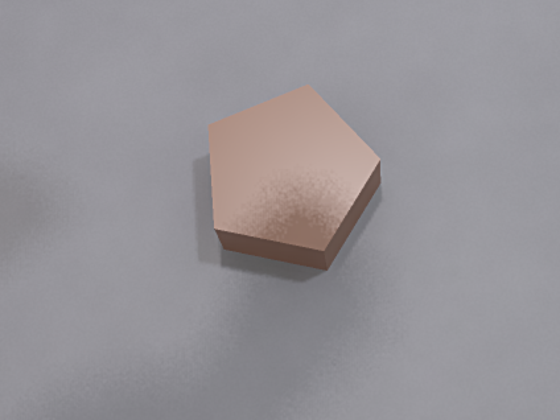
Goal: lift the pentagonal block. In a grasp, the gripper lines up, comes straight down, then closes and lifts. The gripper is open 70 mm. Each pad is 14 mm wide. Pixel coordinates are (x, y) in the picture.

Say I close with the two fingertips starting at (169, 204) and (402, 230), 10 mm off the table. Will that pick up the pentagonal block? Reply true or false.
true
